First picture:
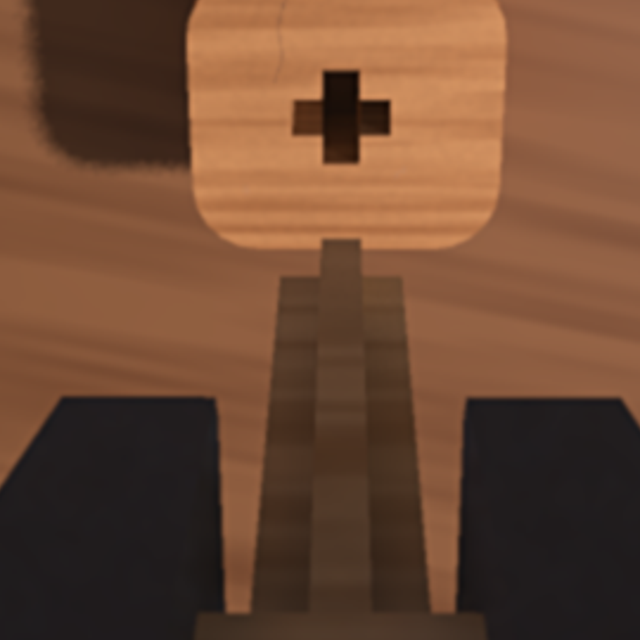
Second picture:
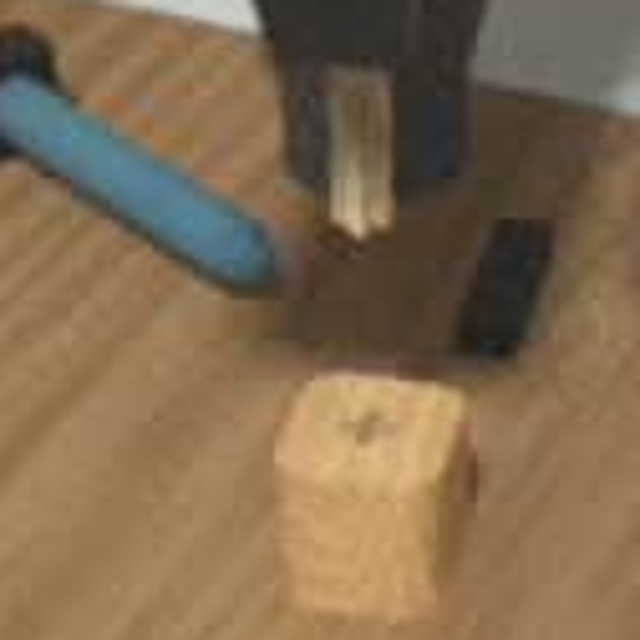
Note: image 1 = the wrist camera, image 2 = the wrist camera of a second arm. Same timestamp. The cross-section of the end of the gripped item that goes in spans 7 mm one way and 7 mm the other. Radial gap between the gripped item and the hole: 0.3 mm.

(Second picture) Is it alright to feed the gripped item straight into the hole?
Yes. It's lined up and straight, so guide it straight in.

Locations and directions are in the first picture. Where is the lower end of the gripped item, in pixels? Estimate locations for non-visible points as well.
(341, 294)

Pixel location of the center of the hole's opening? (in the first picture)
(340, 117)

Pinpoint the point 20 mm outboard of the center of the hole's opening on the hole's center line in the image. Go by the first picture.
(340, 218)

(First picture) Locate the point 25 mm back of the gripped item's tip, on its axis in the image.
(340, 548)

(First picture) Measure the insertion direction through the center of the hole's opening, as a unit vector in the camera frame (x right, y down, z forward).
[0.01, -0.41, 0.91]

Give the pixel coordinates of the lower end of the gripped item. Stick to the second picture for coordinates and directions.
(363, 220)

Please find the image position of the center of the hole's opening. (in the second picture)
(371, 427)

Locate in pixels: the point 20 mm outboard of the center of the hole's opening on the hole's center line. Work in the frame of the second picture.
(366, 298)

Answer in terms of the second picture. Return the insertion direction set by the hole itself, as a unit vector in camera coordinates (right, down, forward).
[0.00, 0.75, 0.67]

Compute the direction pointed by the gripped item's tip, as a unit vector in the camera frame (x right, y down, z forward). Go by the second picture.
[0.00, 0.75, 0.67]

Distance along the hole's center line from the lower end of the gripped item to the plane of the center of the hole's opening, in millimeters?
31.4 mm

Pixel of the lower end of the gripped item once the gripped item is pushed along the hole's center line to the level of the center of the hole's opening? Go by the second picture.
(371, 427)

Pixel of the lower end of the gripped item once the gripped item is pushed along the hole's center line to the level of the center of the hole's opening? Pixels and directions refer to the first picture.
(341, 117)
